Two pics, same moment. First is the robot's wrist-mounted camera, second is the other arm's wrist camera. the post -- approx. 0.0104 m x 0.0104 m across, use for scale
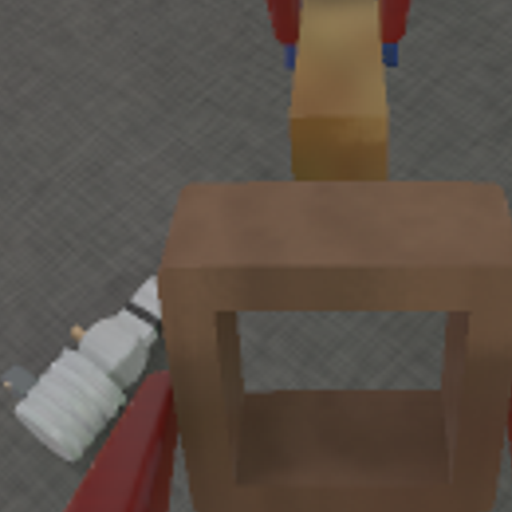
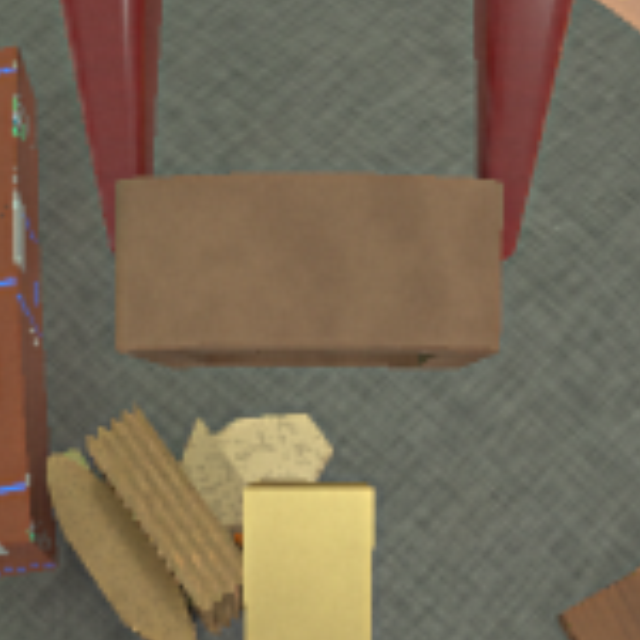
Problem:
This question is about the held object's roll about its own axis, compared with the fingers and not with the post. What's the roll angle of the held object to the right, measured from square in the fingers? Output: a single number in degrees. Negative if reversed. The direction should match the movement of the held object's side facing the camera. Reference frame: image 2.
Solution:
0

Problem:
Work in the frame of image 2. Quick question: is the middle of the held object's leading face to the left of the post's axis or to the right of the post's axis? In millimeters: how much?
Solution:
0 mm

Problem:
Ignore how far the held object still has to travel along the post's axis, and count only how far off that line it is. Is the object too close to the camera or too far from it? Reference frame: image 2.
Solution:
Too far

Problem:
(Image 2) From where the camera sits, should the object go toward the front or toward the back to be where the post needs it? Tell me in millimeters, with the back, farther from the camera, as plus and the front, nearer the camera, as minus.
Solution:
-12 mm

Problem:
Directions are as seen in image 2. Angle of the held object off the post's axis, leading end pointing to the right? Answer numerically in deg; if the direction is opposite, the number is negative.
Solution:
0

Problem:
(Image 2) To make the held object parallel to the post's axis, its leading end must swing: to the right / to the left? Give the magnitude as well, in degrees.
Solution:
0°
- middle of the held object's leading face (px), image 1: [342, 311]
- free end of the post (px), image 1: [339, 159]
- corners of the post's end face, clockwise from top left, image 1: [289, 117], [387, 115], [387, 199], [294, 201]
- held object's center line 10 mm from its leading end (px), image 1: [342, 372]
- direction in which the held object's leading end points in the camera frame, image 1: [-0.04, -0.67, 0.74]
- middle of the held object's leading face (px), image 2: [310, 358]
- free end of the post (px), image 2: [308, 484]
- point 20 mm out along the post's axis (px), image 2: [311, 254]
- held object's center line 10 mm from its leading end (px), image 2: [311, 257]
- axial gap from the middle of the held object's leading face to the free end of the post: 12 mm
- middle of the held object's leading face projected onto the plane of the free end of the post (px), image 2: [309, 477]
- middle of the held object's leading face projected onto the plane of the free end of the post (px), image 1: [341, 251]
